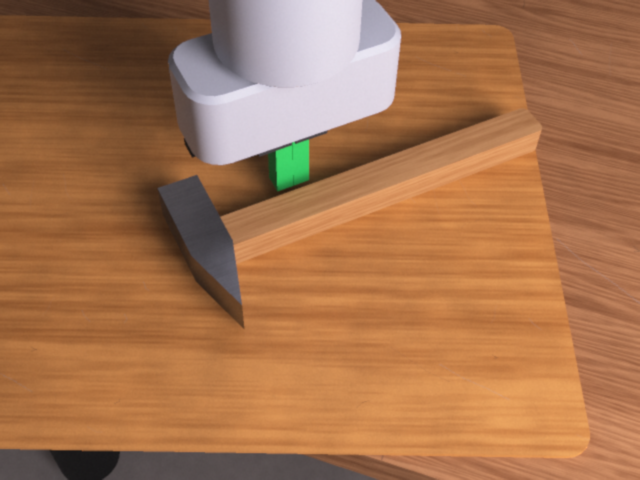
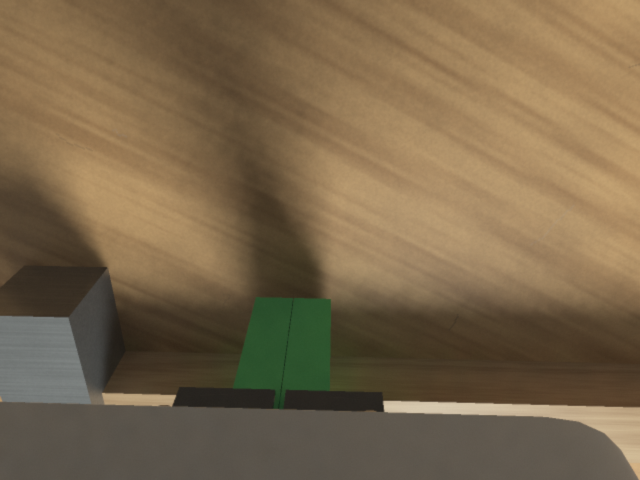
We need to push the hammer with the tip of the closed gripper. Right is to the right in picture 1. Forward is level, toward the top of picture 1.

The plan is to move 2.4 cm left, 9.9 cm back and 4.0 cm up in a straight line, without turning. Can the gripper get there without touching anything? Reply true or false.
false
